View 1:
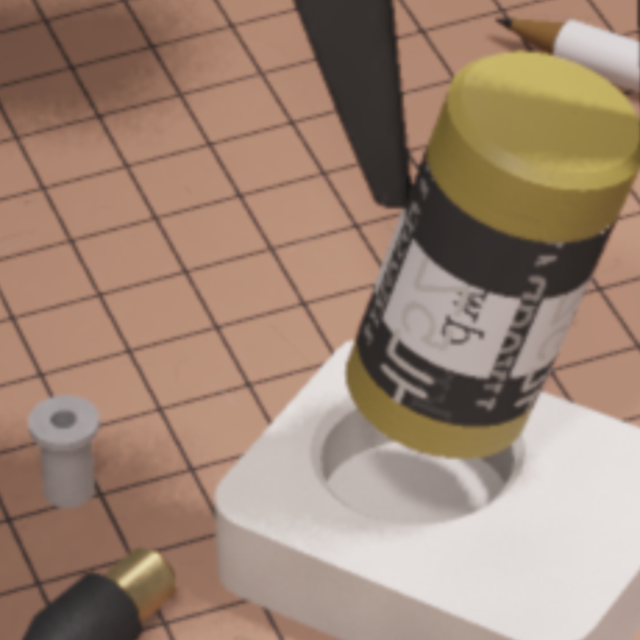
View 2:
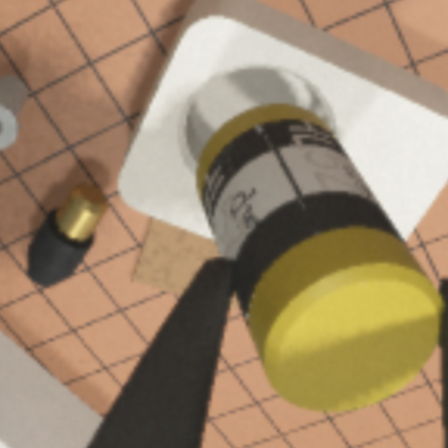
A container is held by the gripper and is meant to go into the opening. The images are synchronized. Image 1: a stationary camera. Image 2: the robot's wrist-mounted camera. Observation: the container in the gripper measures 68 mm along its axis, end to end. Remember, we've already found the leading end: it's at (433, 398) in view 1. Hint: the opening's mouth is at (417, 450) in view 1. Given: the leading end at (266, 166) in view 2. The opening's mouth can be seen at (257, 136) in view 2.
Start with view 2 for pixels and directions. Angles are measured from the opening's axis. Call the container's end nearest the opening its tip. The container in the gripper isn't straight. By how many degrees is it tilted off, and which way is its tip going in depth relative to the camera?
2°, tip away from the camera

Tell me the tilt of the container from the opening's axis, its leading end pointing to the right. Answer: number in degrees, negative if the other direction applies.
-15

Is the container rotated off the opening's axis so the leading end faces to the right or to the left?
left
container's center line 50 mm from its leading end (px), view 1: (518, 191)
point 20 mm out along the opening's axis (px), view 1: (420, 371)
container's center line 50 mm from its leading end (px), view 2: (330, 291)
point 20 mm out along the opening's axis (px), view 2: (255, 179)
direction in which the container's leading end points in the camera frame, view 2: [-0.36, -0.60, 0.72]
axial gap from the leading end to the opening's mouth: 13.7 mm
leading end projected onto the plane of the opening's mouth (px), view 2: (267, 138)
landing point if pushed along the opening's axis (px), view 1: (430, 452)

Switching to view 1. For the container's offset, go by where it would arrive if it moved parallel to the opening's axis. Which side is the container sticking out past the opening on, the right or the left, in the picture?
right
